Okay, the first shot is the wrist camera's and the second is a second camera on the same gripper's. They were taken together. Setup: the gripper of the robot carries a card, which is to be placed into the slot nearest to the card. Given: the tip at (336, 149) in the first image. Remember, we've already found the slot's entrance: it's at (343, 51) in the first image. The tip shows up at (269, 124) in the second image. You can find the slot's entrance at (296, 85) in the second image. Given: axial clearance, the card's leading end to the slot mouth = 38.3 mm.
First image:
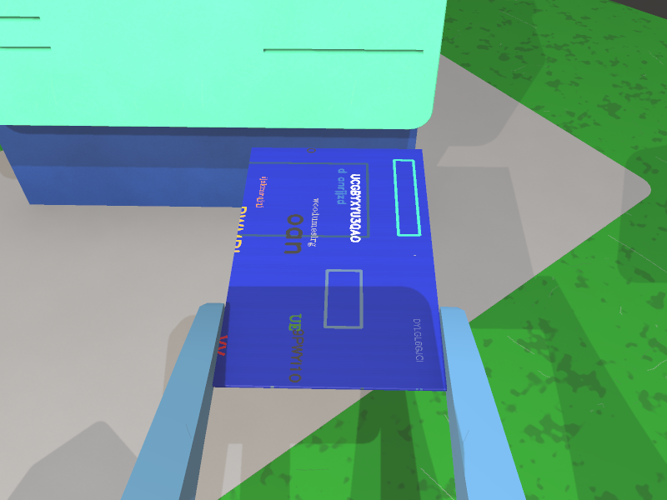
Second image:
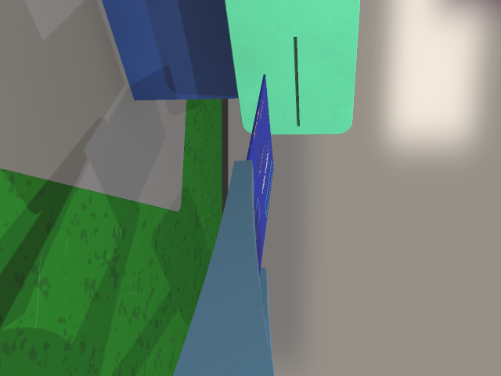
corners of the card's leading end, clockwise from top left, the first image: (256, 147), (417, 148), (417, 150), (256, 149)
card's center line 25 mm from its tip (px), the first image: (335, 203)
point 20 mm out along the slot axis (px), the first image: (342, 85)
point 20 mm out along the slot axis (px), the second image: (295, 105)
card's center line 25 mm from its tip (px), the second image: (263, 158)
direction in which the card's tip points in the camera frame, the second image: [0.12, -0.68, 0.72]
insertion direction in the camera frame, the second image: [0.12, -0.68, 0.72]
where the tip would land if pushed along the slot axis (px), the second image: (275, 83)
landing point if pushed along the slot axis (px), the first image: (339, 80)

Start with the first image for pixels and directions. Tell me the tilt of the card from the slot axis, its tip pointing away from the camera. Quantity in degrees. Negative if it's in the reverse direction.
0

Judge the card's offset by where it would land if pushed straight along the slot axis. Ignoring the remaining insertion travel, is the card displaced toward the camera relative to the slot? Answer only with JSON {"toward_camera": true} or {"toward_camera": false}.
{"toward_camera": false}

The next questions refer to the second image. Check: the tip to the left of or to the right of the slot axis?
left

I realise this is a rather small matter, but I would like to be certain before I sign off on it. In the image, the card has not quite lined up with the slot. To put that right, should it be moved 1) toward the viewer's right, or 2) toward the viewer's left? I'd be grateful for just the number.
1
